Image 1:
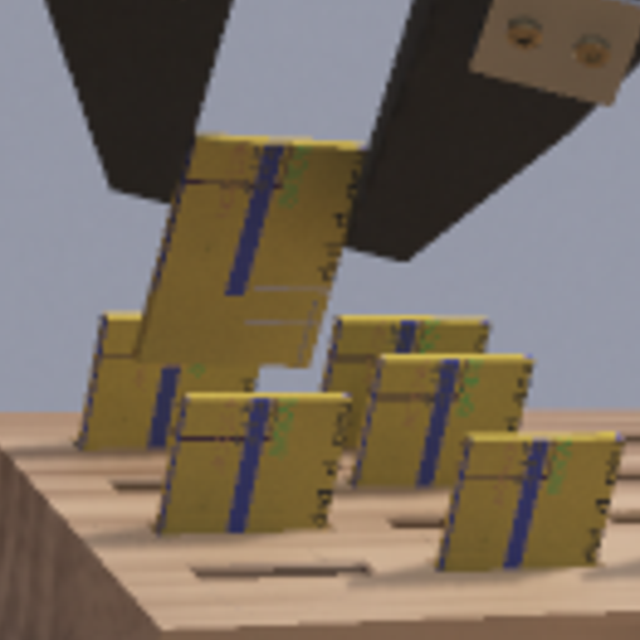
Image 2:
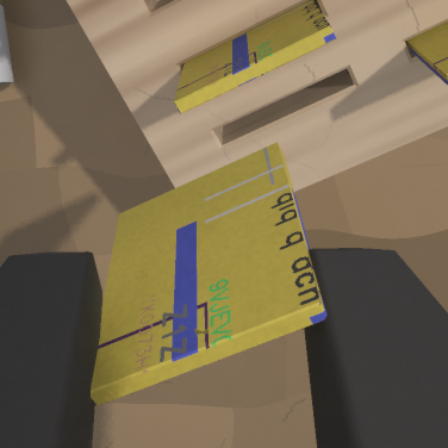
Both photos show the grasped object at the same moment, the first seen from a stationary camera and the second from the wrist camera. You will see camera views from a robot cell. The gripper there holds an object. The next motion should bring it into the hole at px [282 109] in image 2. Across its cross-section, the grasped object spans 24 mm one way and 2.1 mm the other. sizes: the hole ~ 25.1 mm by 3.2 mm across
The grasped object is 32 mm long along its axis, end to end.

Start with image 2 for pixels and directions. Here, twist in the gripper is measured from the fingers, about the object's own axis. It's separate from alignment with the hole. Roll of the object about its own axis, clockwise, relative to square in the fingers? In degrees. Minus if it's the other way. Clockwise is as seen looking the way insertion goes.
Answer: -26
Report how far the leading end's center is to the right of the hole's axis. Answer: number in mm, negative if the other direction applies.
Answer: -13.2
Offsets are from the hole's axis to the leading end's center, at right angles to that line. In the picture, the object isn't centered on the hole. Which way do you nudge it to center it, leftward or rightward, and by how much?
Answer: Rightward, 13.2 mm
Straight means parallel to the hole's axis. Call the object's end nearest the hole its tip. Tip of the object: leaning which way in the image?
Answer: Left
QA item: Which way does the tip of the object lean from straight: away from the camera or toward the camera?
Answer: The tip leans 5° toward the camera.
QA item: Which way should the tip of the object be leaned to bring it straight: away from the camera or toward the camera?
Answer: The tip should be leaned 5° away from the camera.
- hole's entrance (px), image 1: (283, 569)
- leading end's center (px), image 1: (221, 362)
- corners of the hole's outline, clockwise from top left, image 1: (190, 566), (363, 561), (374, 572), (200, 577)
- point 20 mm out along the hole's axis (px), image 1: (312, 432)
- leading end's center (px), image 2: (199, 184)
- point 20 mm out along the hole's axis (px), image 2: (292, 153)
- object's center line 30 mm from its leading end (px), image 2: (202, 342)
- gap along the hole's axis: 27.8 mm
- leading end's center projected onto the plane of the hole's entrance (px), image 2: (207, 116)
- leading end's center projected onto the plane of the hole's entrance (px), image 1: (182, 556)
